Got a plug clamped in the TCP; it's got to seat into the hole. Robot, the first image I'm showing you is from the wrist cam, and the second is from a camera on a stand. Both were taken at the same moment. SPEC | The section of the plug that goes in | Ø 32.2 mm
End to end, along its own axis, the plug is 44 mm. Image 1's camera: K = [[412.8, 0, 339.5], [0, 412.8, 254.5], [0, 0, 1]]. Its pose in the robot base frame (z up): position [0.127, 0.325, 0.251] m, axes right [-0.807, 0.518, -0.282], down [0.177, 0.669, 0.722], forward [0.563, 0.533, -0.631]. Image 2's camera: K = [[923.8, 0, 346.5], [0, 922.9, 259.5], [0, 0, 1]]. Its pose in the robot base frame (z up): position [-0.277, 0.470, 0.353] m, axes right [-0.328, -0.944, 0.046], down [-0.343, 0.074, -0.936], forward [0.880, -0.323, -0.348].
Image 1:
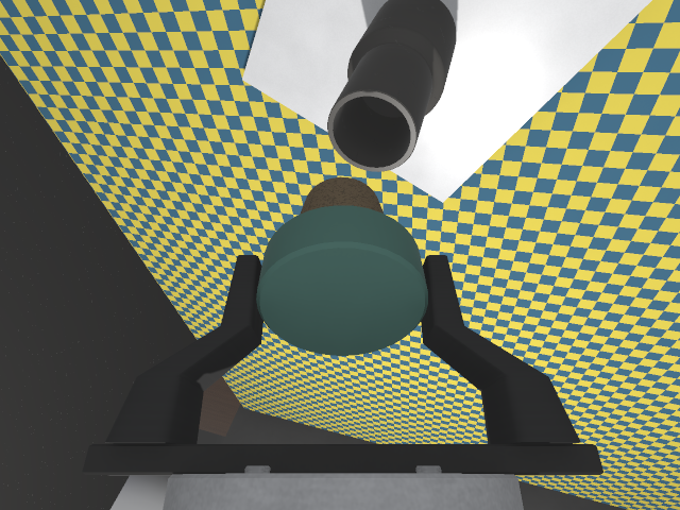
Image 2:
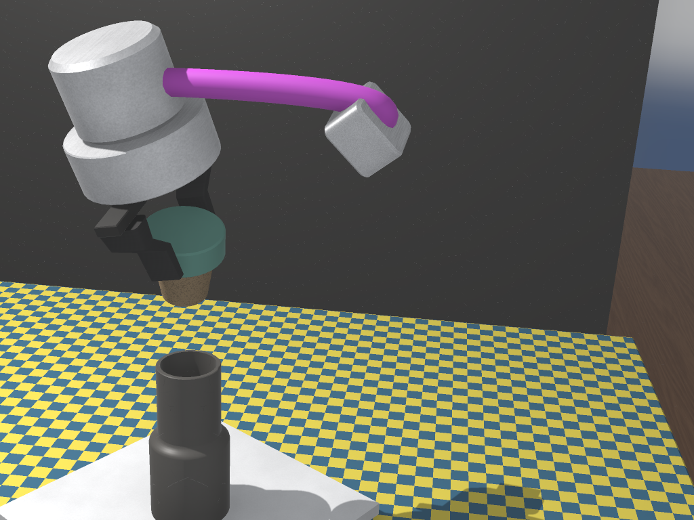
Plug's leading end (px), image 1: (341, 209)
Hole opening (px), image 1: (370, 134)
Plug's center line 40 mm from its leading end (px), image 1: (342, 298)
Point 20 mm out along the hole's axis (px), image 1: (358, 162)
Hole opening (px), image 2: (188, 363)
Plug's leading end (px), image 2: (184, 291)
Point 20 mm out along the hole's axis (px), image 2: (188, 332)
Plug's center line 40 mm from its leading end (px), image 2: (183, 234)
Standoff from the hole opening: 45.4 mm
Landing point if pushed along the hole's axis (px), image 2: (186, 364)
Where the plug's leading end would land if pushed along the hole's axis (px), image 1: (372, 137)
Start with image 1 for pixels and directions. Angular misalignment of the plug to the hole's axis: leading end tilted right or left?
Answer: Left
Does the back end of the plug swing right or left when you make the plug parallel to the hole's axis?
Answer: Left
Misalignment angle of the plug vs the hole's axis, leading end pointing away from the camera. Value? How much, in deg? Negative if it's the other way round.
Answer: 11
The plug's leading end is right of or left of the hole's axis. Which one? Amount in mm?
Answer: Right, 1.2 mm
